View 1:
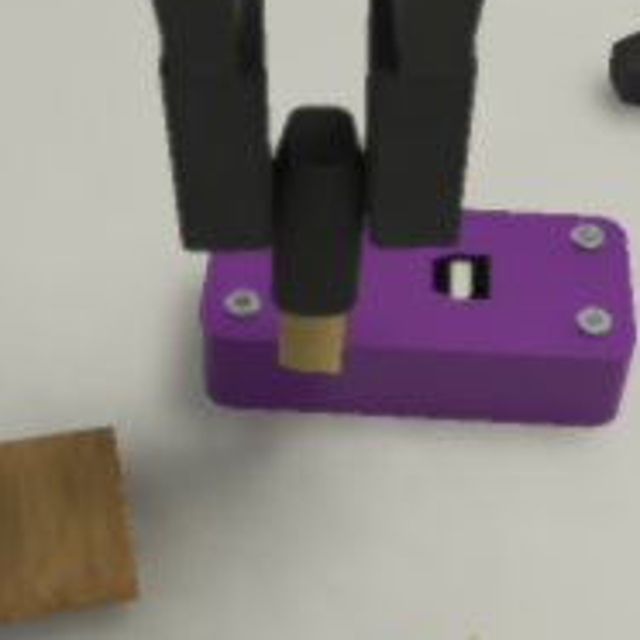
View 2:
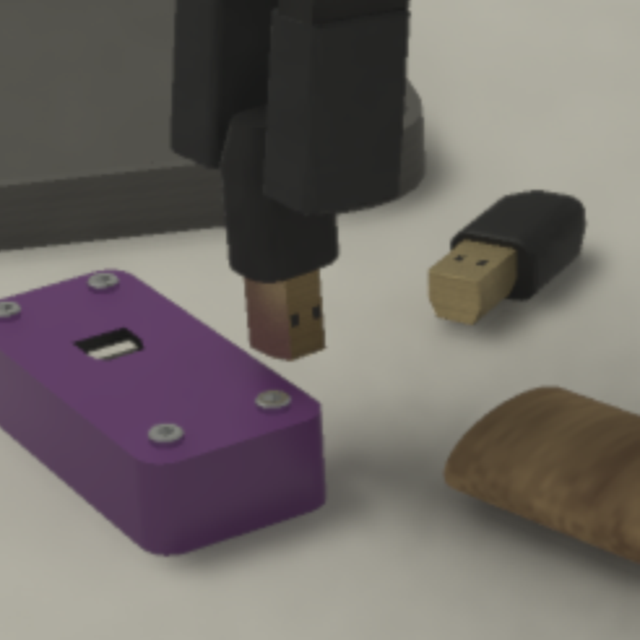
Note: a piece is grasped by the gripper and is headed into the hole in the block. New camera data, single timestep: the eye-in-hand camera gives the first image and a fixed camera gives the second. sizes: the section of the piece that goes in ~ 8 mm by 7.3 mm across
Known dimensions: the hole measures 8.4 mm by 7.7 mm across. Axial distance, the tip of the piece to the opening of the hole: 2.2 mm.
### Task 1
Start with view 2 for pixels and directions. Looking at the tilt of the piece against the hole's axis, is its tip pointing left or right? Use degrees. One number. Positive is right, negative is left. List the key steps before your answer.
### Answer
Tip at [291, 348]
10 mm back along its center line: [285, 278]
If it were straight, that would be at [287, 279]
The difference has a component of 1.6 px left
At about 7.84 px/mm, that's 1.6 / 7.84 = 0.2 mm
Its top leans asin(0.2 / 10) = 1° that way, so its tip points right
Answer: 1

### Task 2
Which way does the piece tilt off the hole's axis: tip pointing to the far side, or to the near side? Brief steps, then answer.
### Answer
Tip at [291, 348]
10 mm back along its center line: [285, 278]
If it were straight, that would be at [287, 279]
The difference has a component of 1.4 px to the far side
At about 3.29 px/mm, that's 1.4 / 3.29 = 0.4 mm
Its top leans asin(0.4 / 10) = 2° that way, so its tip points to the near side
Answer: near side

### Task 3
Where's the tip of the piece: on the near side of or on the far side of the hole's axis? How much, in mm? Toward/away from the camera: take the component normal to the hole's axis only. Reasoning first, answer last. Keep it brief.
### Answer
View 2: tip at [291, 348], hole at [111, 344]
View 1: tip at [308, 349], hole at [460, 275]
Let g be the gap along the axis, d the offset away from view 2's camera, and s the offset to the right in view 2
s ≈ 23.6 mm
In view 2 it looks -2.0 mm out along the axis: 0.9 g + 0.44 d - 0.02 s = -2.0
In view 1 it looks -17.5 mm across the axis (right is positive): 0.9 d - 0.43 s = -17.5
Solving: g = 2.3 mm, d = -8.2 mm
Answer: 8.2 mm to the near side
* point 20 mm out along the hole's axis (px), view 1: [474, 153]
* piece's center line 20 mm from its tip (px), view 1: [316, 225]
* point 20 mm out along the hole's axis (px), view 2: [100, 210]
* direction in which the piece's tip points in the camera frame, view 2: [0.14, 0.94, 0.30]
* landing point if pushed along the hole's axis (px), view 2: [292, 363]
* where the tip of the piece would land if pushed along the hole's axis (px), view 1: [308, 361]

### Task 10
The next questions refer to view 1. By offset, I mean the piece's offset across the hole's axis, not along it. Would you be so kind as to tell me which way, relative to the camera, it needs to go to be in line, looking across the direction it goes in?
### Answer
Away from the camera

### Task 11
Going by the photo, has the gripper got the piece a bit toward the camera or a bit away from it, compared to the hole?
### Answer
A bit toward the camera, 16.6 mm.
